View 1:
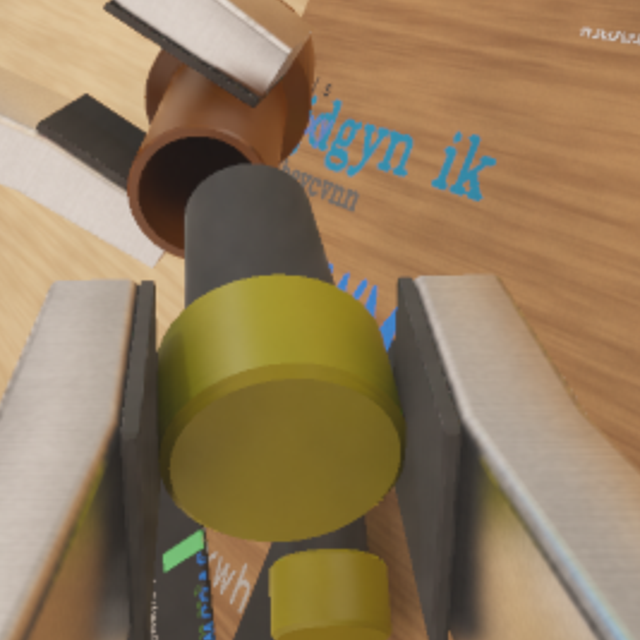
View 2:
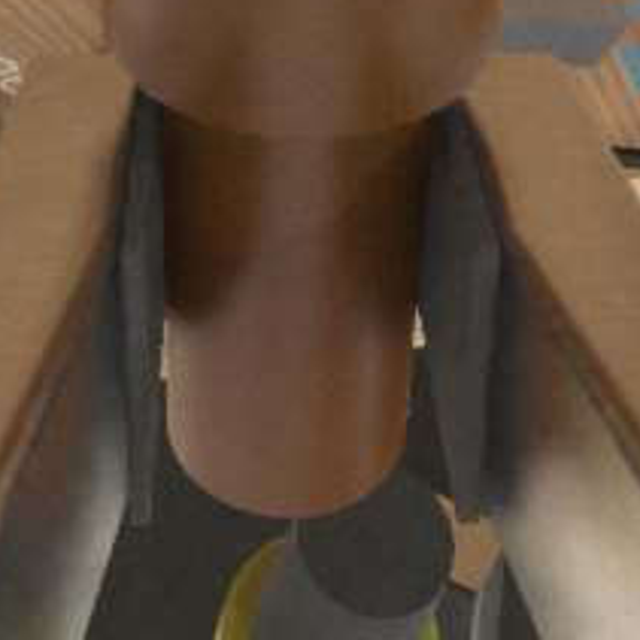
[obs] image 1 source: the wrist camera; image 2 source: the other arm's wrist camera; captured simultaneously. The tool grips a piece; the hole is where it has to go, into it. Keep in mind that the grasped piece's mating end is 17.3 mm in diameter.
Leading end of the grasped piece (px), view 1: [248, 216]
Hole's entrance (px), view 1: [200, 195]
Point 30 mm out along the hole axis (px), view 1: [172, 289]
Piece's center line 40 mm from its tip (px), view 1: [284, 460]
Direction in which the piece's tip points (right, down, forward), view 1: [-0.07, -0.55, 0.84]
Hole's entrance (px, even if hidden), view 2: [286, 420]
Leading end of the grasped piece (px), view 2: [375, 536]
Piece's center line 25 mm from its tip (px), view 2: [333, 631]
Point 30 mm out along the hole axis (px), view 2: [279, 632]
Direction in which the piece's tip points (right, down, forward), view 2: [0.12, -0.69, -0.71]
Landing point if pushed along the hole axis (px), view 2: [388, 384]
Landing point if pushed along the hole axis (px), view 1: [259, 157]
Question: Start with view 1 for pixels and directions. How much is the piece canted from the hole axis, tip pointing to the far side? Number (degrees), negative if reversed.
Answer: -11
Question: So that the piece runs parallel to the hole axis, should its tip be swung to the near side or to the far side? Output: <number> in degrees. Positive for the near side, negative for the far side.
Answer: -11
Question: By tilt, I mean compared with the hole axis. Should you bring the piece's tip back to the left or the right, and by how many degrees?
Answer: The right, 12°
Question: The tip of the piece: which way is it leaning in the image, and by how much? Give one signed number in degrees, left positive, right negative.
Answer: 12°
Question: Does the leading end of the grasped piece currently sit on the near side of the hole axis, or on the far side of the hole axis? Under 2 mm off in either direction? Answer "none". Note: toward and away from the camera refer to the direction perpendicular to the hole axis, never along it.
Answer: Near side
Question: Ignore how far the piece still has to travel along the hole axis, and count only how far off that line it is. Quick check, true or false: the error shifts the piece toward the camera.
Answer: True
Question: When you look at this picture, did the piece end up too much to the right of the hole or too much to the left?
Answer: right
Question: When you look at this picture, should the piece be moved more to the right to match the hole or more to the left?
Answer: left
